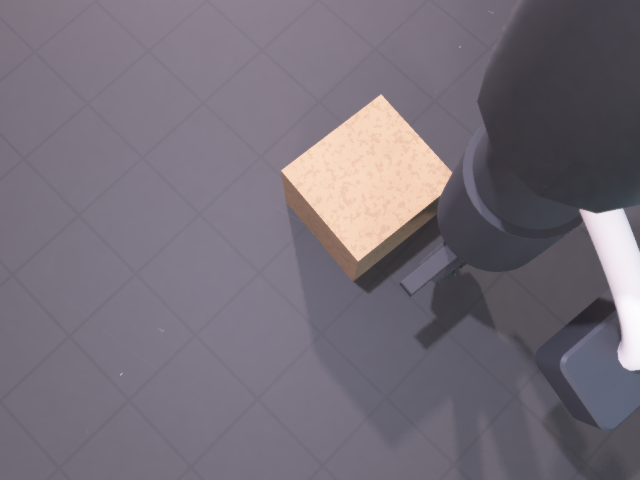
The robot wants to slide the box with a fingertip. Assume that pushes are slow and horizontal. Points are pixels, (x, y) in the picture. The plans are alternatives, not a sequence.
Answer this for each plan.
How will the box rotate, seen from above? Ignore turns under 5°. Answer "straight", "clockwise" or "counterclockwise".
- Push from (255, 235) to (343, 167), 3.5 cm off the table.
clockwise
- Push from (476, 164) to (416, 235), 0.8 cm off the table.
clockwise
